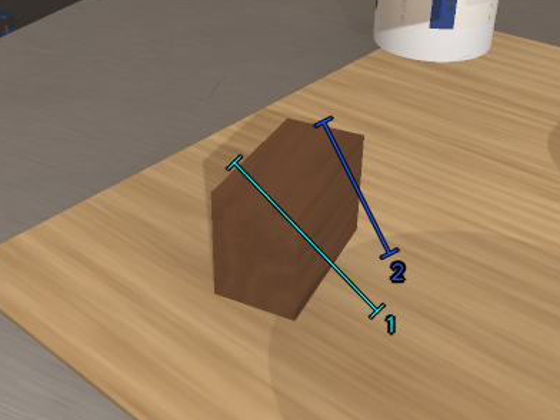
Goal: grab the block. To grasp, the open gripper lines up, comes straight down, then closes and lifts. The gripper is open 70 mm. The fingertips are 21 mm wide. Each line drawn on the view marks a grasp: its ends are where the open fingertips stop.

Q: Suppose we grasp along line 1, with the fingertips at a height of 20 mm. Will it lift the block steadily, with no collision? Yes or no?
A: Yes
